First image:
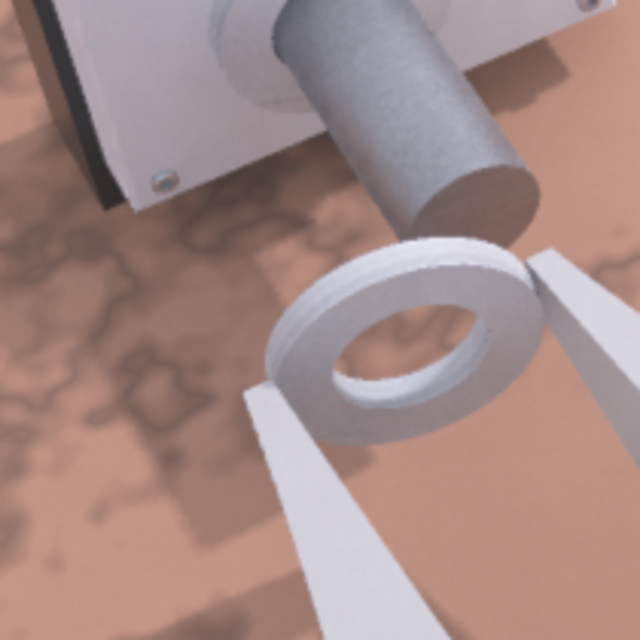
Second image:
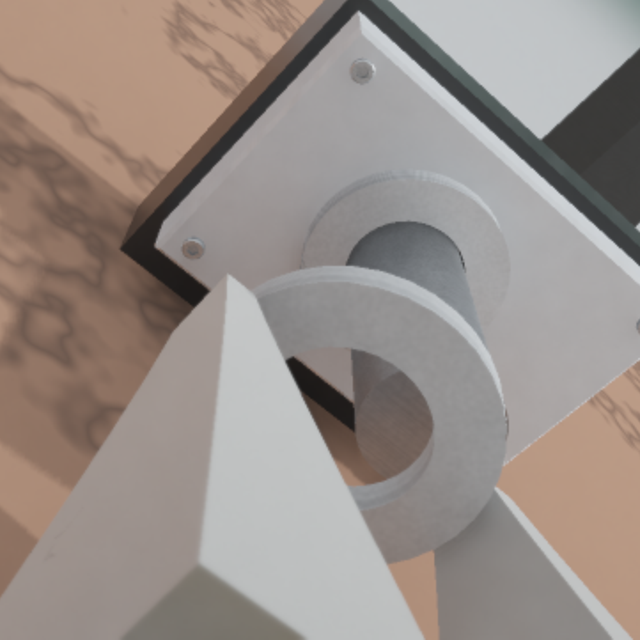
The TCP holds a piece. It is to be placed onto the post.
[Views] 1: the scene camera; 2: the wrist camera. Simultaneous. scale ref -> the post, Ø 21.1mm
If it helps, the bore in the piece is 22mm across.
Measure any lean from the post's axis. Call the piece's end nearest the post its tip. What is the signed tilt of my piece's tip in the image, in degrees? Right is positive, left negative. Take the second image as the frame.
6°
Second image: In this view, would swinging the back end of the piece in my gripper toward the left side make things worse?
Yes
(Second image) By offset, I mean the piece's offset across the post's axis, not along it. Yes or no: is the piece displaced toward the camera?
Yes
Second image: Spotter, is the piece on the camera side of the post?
Yes
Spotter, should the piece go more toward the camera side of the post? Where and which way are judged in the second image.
No
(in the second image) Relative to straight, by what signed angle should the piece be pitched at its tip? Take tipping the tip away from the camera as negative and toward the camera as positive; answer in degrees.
+6°
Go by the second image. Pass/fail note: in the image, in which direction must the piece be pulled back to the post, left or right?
Right
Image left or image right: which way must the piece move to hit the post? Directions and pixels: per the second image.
Image right
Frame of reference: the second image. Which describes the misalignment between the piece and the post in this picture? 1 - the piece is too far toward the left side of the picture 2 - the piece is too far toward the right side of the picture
1
